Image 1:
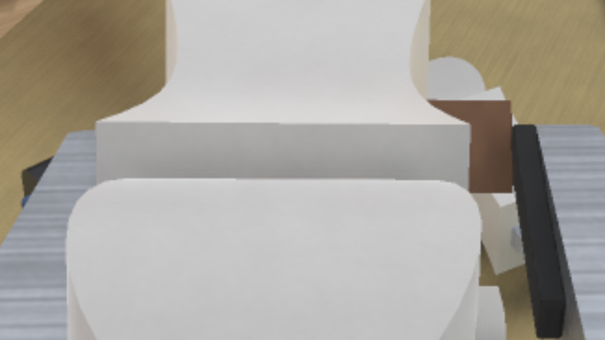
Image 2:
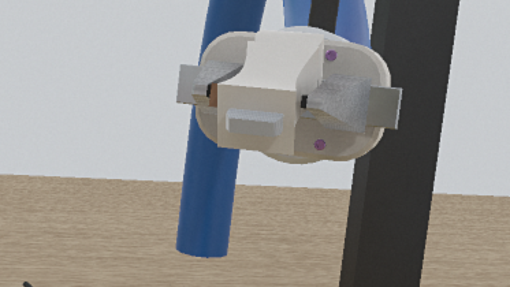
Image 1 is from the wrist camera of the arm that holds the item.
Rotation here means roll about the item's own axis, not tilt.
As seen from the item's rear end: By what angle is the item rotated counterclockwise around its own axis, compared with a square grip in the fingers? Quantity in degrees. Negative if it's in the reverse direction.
-1
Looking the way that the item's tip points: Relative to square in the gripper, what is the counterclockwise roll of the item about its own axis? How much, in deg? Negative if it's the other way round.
-1
